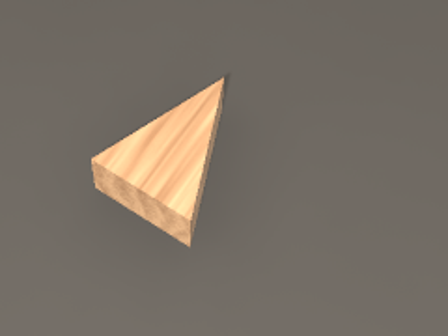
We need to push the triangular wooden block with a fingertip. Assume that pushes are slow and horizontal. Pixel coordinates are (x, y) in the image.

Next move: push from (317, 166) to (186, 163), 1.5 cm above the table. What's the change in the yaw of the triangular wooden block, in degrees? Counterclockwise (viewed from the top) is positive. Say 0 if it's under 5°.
0
